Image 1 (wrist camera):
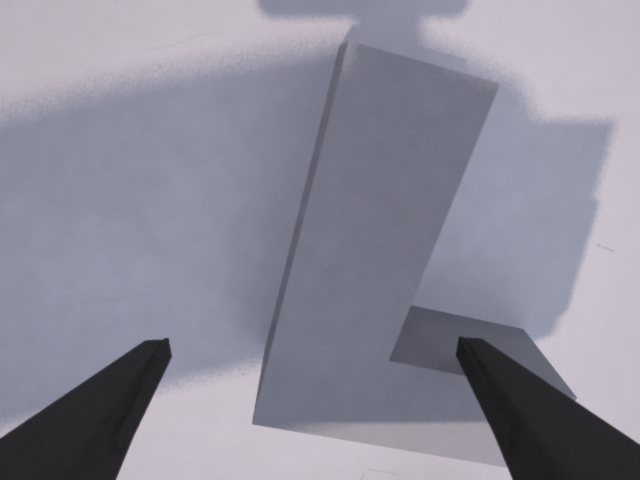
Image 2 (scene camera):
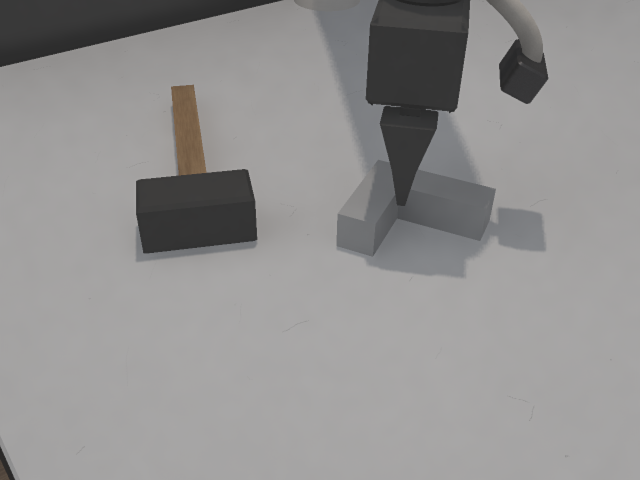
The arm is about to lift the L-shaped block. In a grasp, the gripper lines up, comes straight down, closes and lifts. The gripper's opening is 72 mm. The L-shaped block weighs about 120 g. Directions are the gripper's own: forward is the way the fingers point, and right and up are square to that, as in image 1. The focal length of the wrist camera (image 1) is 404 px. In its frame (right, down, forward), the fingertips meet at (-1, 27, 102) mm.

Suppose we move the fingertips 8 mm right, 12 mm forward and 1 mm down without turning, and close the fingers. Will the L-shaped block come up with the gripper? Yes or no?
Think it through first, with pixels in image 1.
Open fingertips: (214, 319) and (470, 318)
Their height above the table: 15 mm
Way in: clear.
The fingers overlap it by 15 mm from their tips.
Width at the pads: 37 mm
Once gripped, the pads press on it about 15° from head-on.
Weight: about 120 g
Center of mass: (386, 304), 15 mm horizontally from the middle of where it's gripped
The pads can hold that.
Answer: Yes

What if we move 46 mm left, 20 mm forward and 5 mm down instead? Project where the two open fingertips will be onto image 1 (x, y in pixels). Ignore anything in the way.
(38, 318) and (280, 317)

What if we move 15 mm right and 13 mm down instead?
(234, 385) and (505, 383)

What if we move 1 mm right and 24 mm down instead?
(185, 417) and (447, 415)

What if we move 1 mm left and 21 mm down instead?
(180, 410) and (443, 408)
